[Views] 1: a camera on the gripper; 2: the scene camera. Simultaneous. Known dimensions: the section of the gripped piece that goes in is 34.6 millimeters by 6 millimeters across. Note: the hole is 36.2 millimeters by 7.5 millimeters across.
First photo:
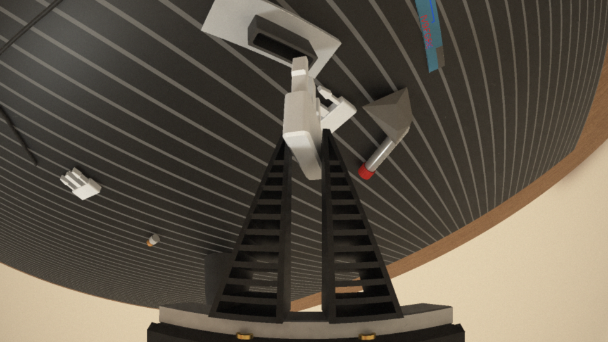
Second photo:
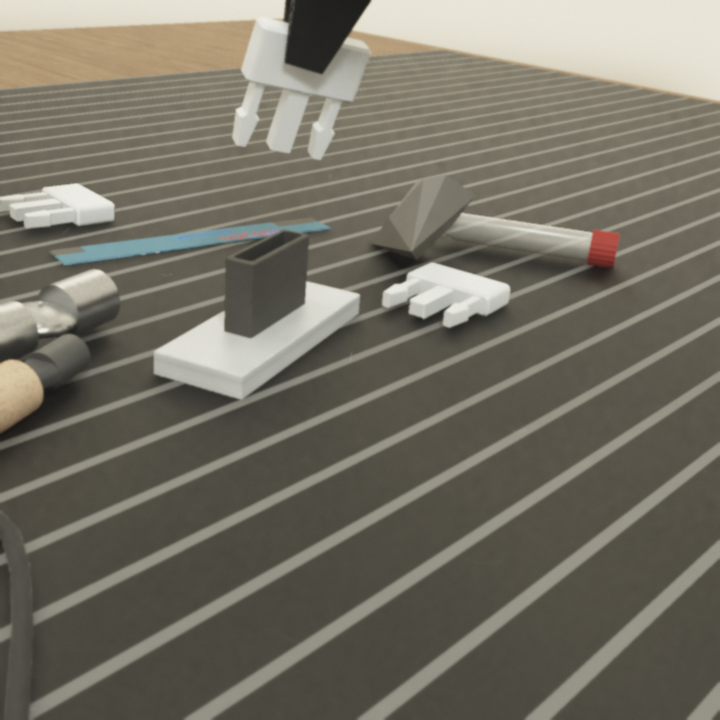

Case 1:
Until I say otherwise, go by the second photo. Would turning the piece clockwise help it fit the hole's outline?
No.

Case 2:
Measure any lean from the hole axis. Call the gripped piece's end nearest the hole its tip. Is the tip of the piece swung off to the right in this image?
No.

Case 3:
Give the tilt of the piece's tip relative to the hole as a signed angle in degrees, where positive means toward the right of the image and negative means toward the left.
-15°
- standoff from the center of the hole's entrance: 3.21 cm

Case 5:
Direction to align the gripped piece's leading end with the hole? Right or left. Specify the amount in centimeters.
0.14 cm left

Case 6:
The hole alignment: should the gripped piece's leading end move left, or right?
left
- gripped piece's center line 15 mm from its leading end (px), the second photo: [291, 108]
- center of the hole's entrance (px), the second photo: [269, 245]
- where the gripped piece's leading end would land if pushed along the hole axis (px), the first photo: [296, 52]

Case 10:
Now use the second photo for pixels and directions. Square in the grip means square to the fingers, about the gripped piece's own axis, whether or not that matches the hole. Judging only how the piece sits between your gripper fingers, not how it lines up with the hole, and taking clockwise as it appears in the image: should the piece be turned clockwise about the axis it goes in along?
Yes

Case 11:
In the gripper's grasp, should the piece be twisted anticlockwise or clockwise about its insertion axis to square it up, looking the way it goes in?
Clockwise
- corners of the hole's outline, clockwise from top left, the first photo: [258, 31], [314, 58], [307, 68], [251, 43]
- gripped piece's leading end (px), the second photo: [277, 148]
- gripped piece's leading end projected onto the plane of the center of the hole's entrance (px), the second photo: [273, 239]
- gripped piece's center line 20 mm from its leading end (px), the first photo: [307, 116]
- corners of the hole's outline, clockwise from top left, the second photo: [232, 257], [284, 230], [303, 234], [251, 261]
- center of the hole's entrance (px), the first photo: [284, 50]
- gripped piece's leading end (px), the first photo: [307, 81]

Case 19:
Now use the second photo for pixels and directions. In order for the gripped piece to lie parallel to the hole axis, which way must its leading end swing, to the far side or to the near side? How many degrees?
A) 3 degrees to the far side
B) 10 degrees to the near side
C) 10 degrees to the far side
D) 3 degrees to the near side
B

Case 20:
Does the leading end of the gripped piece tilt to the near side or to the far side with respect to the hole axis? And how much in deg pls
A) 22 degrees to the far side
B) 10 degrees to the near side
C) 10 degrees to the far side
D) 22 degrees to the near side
C
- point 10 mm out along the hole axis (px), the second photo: [270, 217]
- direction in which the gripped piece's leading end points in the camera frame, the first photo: [0.01, -0.91, 0.41]

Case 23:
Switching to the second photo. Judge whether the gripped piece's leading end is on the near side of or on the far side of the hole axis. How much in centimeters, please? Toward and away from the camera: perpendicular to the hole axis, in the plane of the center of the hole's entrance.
0.68 cm to the far side

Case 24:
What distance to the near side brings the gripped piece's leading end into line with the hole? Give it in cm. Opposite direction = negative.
0.68
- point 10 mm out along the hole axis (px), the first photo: [286, 58]
